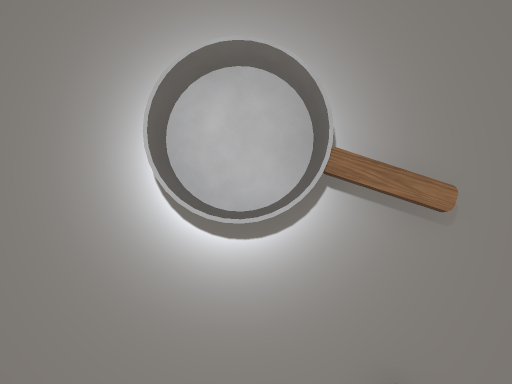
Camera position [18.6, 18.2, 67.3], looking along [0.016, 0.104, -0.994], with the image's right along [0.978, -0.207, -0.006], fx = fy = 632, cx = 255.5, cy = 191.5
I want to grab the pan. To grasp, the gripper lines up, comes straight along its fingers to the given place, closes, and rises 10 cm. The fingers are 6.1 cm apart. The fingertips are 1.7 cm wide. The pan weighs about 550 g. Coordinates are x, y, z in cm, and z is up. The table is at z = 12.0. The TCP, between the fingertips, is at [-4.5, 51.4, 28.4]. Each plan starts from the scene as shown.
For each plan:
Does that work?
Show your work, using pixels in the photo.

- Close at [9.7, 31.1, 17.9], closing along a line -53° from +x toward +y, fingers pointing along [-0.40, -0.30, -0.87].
Open fingertips: [87, 98] and [144, 147]
Their height above the table: 5.9 cm
Way in: clear.
Between the pads: nothing. They close 1.1 cm short of it.
Answer: No

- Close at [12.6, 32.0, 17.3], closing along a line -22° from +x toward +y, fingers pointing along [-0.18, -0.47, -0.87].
Open fingertips: [113, 100] and [187, 112]
Their height above the table: 5.3 cm
Way in: clear.
Between the pads: nothing. They close 0.5 cm short of it.
Answer: No
